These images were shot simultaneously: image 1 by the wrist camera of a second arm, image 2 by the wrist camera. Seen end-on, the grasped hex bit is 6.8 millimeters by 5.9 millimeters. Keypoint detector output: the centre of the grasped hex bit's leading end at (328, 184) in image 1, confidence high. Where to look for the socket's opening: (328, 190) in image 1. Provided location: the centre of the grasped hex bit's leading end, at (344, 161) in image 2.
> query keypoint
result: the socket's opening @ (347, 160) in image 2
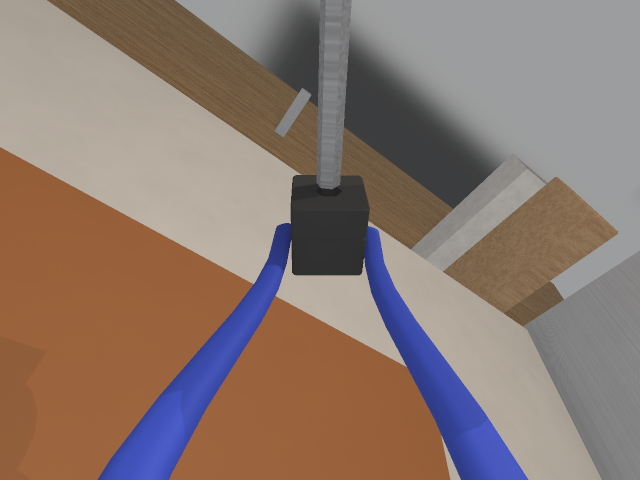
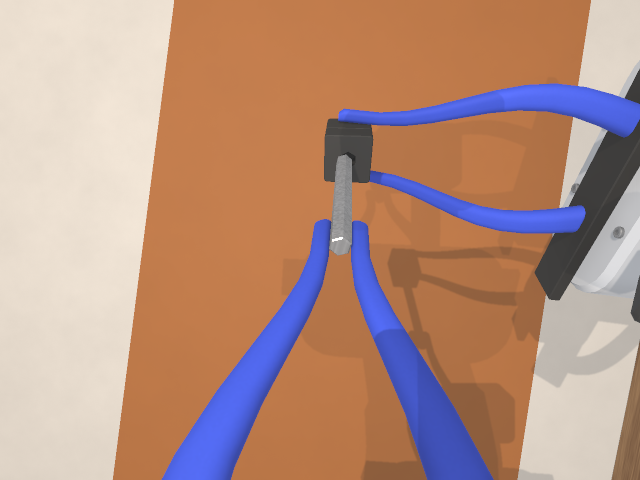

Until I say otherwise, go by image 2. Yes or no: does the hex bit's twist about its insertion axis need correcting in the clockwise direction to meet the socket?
No

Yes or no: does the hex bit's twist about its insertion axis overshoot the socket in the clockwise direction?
Yes

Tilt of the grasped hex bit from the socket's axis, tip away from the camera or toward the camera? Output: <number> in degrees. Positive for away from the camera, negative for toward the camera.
0

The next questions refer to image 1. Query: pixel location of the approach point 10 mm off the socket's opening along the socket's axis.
(330, 157)

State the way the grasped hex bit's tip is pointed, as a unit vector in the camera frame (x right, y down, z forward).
[-0.02, 0.80, 0.59]

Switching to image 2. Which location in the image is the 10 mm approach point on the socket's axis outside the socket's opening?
(347, 169)

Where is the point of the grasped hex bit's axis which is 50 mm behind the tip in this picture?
(341, 223)

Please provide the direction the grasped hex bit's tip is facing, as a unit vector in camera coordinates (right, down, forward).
[0.07, -0.56, 0.82]

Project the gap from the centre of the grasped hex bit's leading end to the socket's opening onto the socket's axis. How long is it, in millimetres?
1.1 mm

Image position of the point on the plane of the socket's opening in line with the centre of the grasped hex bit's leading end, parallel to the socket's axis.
(344, 160)

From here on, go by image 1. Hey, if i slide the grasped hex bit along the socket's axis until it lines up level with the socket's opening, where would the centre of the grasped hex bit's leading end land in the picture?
(327, 188)

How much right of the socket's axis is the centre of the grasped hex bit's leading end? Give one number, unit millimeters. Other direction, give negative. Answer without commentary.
-0.3

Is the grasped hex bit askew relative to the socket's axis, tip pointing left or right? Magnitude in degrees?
0°
